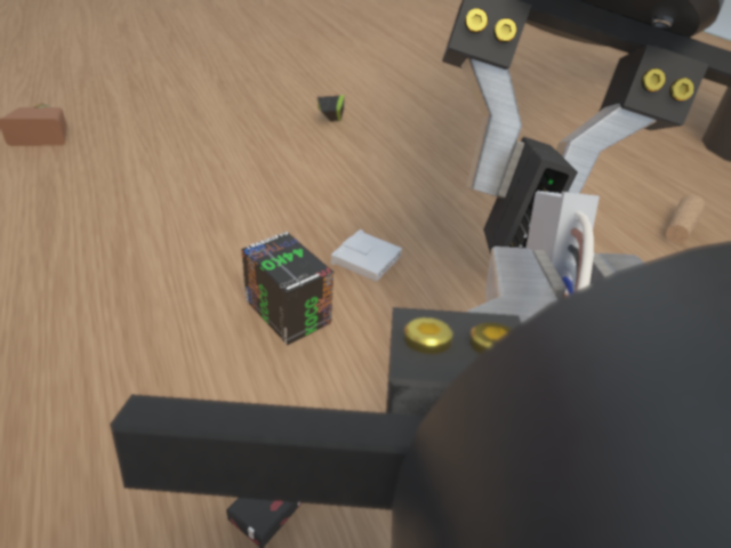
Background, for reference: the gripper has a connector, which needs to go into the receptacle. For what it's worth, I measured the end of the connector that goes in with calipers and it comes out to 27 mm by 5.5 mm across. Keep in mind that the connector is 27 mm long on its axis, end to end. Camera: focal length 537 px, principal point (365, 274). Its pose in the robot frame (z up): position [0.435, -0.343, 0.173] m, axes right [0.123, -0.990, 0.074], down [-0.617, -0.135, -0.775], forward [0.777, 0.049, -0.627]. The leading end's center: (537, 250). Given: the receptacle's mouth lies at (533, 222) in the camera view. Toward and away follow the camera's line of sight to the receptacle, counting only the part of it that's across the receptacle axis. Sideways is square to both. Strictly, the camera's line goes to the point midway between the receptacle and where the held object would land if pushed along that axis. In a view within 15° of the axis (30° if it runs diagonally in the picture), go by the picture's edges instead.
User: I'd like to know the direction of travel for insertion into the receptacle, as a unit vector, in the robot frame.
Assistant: [0.97, 0.00, -0.23]
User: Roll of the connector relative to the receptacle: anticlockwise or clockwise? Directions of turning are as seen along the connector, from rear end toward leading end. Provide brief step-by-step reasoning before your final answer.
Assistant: Across its leading end, its midline runs from (528, 306) to (548, 192)
Matched to the receptacle, that would run from (516, 303) to (560, 195)
So it's rolled about 12° anticlockwise
=> Anticlockwise
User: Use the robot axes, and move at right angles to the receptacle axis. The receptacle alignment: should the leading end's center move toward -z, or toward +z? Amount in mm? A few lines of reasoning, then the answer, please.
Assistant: Move to the right ≈ 2.2 mm, along [0.14, -0.80, 0.59]
Move further from the camera ≈ -1.8 mm, along [-0.18, -0.61, -0.77]
z: 2.2 × 0.59 + -1.8 × -0.77 = 2.7 mm
=> +z, 2.7 mm
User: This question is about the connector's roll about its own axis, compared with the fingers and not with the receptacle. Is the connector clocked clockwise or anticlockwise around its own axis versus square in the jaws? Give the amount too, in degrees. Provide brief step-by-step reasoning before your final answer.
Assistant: Across its leading end, its midline runs from (528, 306) to (548, 192)
Square in the fingers, that would run from (531, 306) to (544, 192)
So it's rolled about 3° clockwise
=> Clockwise, 3 degrees
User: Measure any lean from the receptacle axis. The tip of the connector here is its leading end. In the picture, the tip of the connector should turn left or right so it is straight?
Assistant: right
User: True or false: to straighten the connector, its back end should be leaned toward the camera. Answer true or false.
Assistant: false
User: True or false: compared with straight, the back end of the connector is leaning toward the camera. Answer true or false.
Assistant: true
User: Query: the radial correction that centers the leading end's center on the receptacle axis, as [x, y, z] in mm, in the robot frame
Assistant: [0.6, -0.6, 2.7]
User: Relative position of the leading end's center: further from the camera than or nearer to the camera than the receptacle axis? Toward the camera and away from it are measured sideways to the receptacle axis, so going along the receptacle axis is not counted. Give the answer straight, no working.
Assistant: Further
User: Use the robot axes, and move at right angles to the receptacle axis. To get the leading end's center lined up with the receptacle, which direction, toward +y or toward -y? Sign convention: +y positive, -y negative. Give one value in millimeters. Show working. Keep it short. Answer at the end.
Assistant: Move to the right ≈ 2.2 mm, along [0.14, -0.80, 0.59]
Move further from the camera ≈ -1.8 mm, along [-0.18, -0.61, -0.77]
y: 2.2 × -0.8 + -1.8 × -0.61 = -0.7 mm
=> -0.7
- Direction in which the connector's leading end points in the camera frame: [0.12, -0.19, 0.98]
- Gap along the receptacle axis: 12.2 mm
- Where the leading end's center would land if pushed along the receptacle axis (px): (528, 232)
